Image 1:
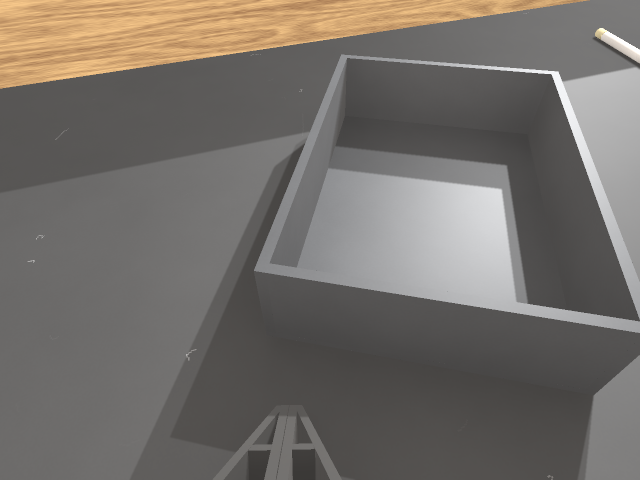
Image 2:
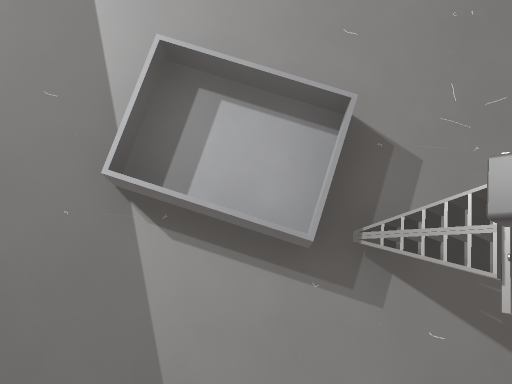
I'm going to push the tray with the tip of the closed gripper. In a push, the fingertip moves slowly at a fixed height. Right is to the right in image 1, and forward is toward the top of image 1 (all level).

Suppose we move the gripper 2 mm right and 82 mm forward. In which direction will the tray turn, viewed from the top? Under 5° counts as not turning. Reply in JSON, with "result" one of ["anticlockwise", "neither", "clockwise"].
{"result": "clockwise"}

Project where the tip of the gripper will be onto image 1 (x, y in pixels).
(304, 236)

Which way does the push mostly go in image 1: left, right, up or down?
up

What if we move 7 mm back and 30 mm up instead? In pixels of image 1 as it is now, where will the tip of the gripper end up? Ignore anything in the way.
(281, 411)
